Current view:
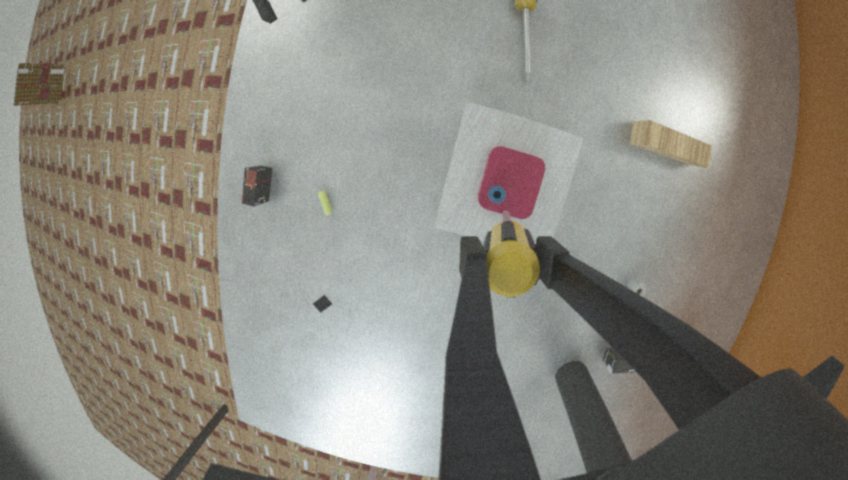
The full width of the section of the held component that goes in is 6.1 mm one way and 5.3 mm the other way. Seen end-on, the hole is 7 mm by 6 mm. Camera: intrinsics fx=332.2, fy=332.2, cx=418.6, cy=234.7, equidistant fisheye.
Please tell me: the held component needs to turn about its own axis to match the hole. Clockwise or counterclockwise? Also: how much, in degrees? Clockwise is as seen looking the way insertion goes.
Hard to tell from this view: probably between 19 degrees clockwise and 11 degrees counterclockwise. A closer look or another angle would help.

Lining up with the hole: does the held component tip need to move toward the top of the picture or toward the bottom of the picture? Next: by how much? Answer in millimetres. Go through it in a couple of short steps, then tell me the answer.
Leading end at (505, 214), hole at (497, 194)
Gap along the axis ≈ 3.6 mm
Pushed straight in, it lands at (505, 213)
Its miss has a component of 18.1 px toward the bottom of the picture
Scale that way ≈ 1.29 px/mm
Offset = 18.1 / 1.29 = 14.0 mm
So: up, 14.0 mm

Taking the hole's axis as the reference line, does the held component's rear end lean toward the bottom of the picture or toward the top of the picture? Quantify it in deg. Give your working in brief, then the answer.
Leading end at (505, 214)
50 mm back along its center line: (507, 227)
If it were straight, that would be at (517, 231)
The difference has a component of 2.8 px toward the top of the picture
At about 1.58 px/mm, that's 2.8 / 1.58 = 1.8 mm
Its rear end leans asin(1.8 / 50) = 2° that way, so its leading end points toward the bottom of the picture
So: up, 2 degrees
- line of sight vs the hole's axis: 11 degrees
